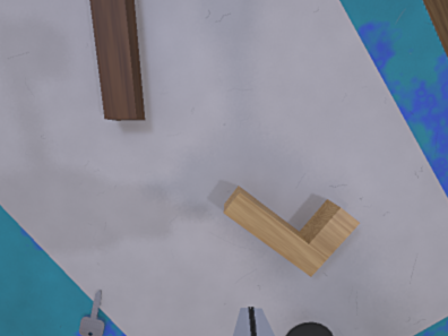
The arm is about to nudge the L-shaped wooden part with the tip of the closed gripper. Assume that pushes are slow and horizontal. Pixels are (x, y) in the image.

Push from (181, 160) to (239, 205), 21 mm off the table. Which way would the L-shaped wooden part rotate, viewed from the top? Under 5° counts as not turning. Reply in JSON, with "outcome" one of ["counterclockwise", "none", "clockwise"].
{"outcome": "none"}
